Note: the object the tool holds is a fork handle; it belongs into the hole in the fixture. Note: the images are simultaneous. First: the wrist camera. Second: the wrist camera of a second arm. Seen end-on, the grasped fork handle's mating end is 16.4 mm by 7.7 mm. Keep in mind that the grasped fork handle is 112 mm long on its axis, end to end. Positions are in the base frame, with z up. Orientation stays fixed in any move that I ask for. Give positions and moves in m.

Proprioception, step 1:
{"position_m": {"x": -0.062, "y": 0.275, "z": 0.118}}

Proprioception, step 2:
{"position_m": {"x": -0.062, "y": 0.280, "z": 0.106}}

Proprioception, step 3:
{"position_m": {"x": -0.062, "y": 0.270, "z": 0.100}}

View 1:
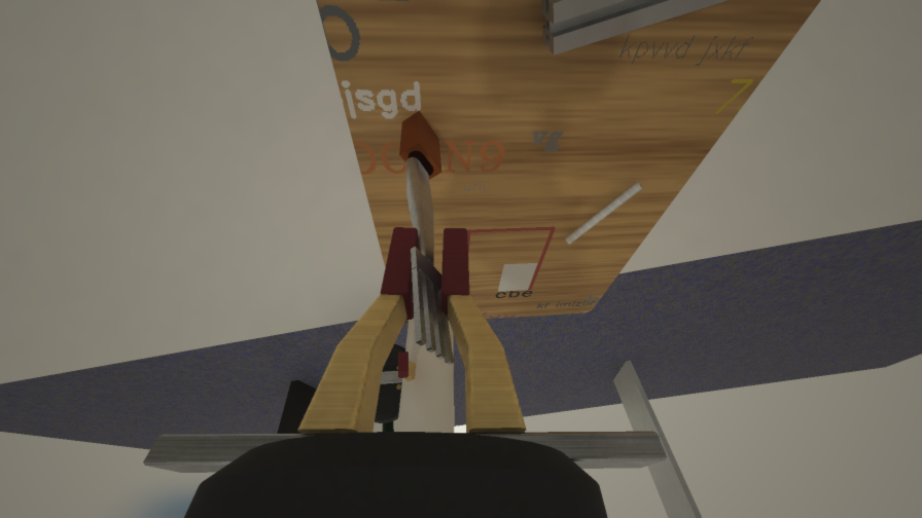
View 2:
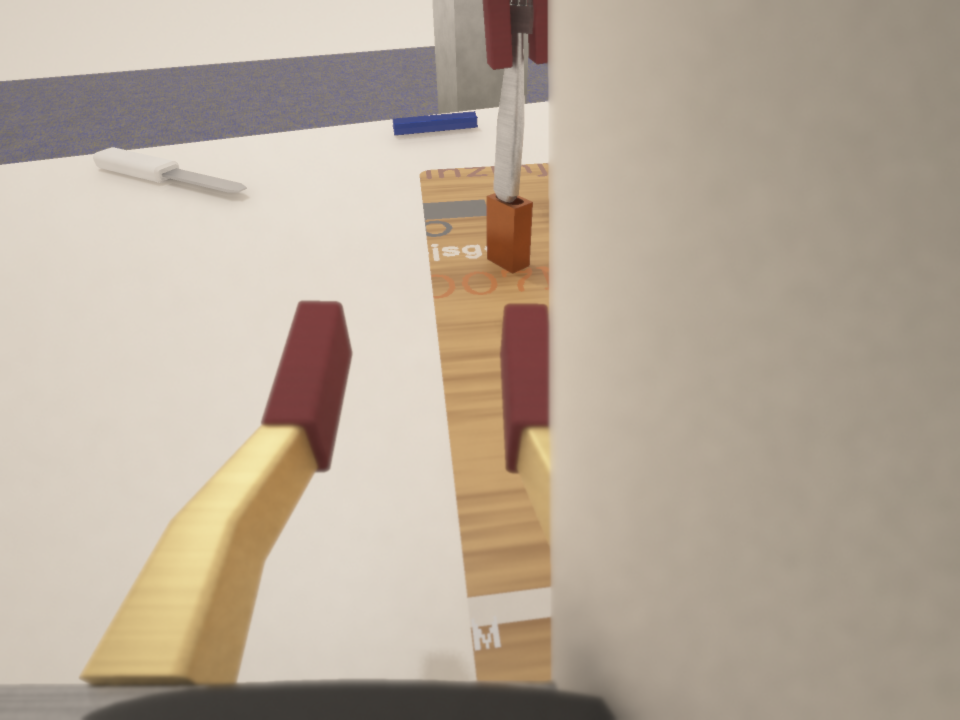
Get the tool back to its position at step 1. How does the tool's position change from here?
{"x": 0.000, "y": 0.005, "z": 0.018}
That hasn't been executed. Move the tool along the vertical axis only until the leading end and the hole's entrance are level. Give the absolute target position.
{"x": -0.062, "y": 0.270, "z": 0.100}
